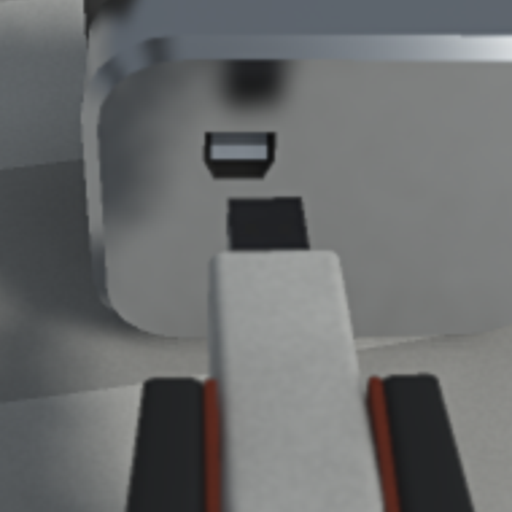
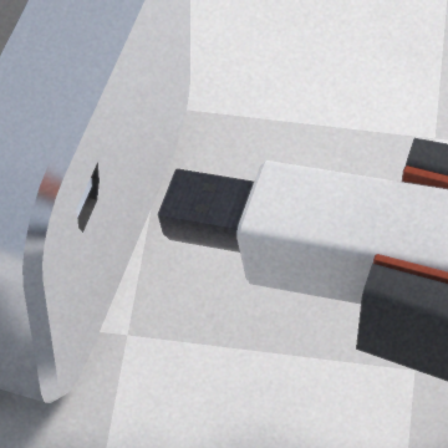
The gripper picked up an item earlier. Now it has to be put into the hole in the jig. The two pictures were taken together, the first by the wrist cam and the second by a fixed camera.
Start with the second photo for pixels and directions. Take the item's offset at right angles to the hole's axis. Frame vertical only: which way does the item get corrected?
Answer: Toward the bottom
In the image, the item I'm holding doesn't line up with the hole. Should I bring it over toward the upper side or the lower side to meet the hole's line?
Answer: lower
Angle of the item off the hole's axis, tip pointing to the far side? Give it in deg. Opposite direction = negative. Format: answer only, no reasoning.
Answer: 7
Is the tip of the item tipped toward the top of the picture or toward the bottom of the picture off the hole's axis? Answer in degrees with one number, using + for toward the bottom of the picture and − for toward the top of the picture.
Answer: 5
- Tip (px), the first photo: [263, 222]
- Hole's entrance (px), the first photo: [239, 156]
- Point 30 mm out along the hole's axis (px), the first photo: [250, 366]
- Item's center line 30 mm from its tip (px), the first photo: [286, 426]
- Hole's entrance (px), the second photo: [88, 200]
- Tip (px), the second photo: [170, 207]
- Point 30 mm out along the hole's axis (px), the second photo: [300, 260]
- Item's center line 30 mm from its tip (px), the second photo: [385, 244]
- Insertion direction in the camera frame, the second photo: [-0.95, -0.27, 0.14]
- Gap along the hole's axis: 10.9 mm
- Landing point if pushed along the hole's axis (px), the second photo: [94, 186]
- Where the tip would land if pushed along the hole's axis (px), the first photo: [258, 153]
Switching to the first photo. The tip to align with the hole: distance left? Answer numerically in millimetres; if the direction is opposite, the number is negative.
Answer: 2.2
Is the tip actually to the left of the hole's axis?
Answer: No
